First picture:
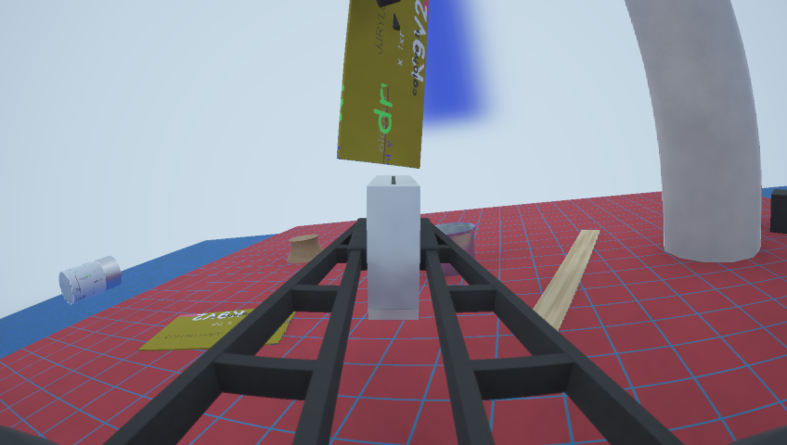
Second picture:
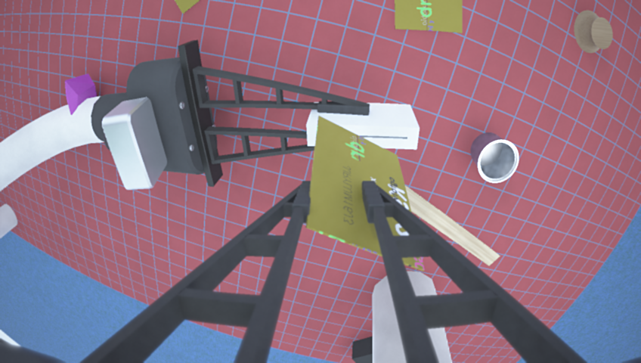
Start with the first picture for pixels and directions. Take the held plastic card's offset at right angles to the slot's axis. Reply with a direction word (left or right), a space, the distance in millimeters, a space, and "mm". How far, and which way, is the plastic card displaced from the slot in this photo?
left 3 mm

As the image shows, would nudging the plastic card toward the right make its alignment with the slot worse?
No

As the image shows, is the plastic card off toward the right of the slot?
No

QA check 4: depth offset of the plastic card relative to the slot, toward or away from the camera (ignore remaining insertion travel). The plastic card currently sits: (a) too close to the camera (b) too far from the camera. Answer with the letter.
a

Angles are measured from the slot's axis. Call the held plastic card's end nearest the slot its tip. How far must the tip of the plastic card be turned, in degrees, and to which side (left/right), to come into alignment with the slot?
4 degrees, right

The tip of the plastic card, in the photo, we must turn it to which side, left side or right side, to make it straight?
right

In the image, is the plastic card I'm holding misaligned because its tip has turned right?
No

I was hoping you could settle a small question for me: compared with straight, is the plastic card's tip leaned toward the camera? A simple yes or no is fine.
Yes
